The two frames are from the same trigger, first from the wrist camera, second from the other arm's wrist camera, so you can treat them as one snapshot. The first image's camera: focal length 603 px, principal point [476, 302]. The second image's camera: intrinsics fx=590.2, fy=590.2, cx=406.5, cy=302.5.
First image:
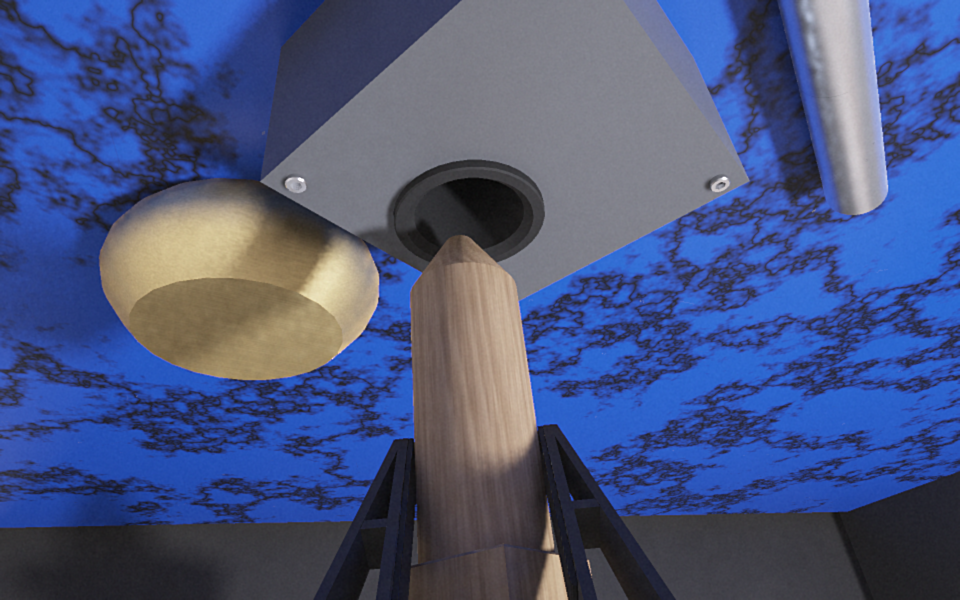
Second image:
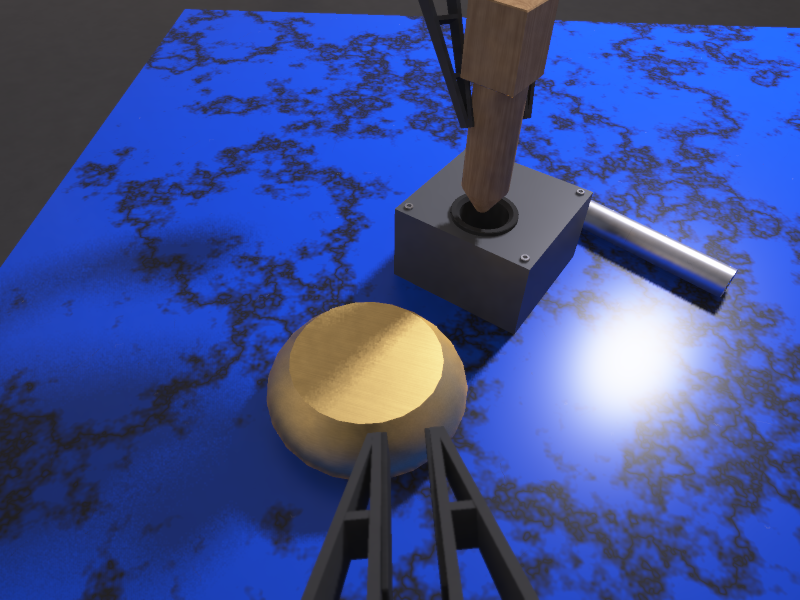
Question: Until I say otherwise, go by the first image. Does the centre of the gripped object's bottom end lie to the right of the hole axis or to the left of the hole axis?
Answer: left

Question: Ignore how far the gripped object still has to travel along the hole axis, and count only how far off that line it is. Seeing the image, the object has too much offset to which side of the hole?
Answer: The left
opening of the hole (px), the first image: [470, 223]
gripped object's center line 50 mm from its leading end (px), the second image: [495, 122]
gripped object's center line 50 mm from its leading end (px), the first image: [476, 446]

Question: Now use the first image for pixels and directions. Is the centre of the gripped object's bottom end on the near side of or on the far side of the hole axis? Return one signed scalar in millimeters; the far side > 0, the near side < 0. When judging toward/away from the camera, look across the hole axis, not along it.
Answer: 2.4

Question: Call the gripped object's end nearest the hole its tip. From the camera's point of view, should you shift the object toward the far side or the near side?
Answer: The near side
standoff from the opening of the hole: 3.9 mm
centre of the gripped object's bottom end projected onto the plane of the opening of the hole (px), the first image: [457, 231]
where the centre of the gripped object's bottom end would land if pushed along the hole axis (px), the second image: [481, 214]
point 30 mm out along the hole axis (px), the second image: [492, 162]

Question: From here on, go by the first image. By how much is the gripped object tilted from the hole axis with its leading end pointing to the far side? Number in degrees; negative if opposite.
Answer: -1
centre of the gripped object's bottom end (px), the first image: [459, 243]
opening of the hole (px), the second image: [484, 210]
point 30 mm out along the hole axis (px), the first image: [480, 331]
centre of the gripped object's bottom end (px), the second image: [481, 208]
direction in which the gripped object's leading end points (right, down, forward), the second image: [-0.03, 0.68, 0.73]

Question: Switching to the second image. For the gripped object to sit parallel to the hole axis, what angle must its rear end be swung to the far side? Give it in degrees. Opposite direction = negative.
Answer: 1

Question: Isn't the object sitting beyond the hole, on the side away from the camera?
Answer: No
